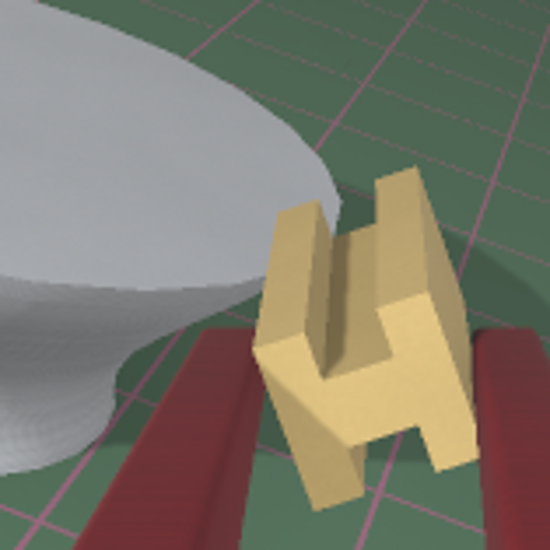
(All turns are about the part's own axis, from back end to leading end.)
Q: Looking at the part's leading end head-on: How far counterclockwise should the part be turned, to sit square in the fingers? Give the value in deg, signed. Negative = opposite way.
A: 19

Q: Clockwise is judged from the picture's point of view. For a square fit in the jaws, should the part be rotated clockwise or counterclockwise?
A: Clockwise

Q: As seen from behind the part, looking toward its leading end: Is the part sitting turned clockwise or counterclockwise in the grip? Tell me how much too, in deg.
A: 19 degrees counterclockwise

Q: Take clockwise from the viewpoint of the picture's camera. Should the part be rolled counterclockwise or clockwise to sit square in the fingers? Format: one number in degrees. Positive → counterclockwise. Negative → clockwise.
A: -19
